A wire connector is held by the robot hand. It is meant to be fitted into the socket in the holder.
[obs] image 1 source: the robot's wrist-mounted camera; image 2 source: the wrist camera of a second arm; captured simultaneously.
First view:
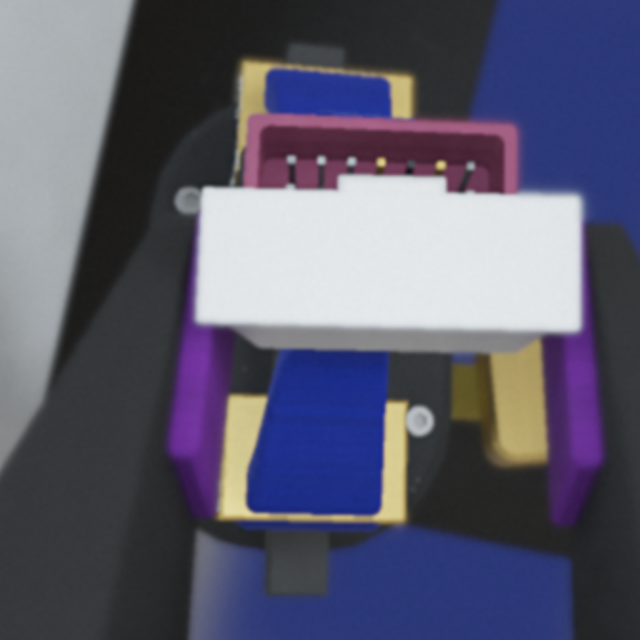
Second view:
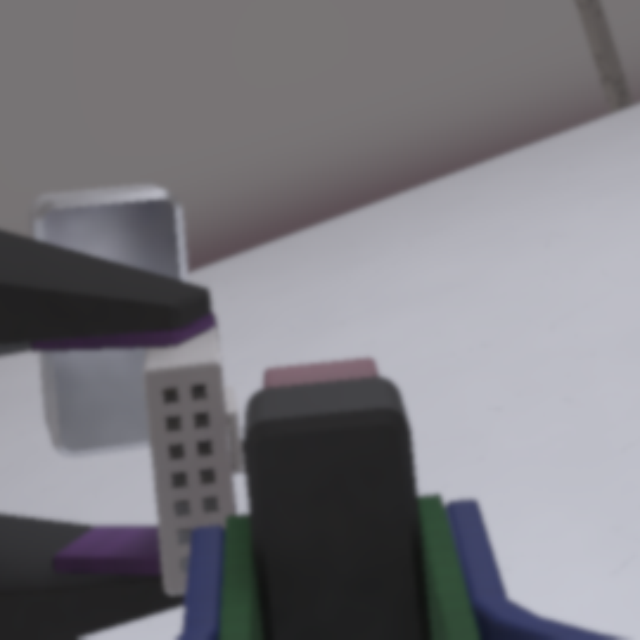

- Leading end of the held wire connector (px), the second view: (193, 478)
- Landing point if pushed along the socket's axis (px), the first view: (384, 317)
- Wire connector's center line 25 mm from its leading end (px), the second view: (191, 423)
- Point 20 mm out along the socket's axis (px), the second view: (326, 432)
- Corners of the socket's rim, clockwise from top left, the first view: (259, 124), (504, 134), (504, 220), (255, 211)
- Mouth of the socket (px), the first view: (382, 172)
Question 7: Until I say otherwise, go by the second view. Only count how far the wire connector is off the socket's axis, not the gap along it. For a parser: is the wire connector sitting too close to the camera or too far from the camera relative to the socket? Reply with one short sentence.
It is too far from the camera.
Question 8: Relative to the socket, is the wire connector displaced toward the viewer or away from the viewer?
Away from the viewer
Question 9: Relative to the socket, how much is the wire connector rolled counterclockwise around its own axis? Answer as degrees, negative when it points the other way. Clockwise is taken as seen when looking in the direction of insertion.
0
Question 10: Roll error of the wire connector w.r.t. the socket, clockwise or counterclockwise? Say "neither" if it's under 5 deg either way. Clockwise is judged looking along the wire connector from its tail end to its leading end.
neither
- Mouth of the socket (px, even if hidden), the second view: (332, 492)
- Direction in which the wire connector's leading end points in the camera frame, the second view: [0.08, -0.02, -1.00]
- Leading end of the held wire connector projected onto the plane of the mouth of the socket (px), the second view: (189, 502)
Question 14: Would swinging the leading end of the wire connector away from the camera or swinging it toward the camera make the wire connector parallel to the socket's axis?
Away
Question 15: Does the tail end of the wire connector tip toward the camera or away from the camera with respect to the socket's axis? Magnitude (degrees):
Away, 4 deg
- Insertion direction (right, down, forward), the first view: [-0.07, 0.23, 0.97]
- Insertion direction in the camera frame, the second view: [0.01, 0.04, -1.00]
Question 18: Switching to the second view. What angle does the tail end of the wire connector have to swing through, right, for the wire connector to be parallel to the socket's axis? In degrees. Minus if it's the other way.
4
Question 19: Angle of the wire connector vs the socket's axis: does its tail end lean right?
No
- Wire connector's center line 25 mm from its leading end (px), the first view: (389, 263)
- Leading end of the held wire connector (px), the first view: (388, 303)
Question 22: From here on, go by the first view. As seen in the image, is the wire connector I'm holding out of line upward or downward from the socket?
downward
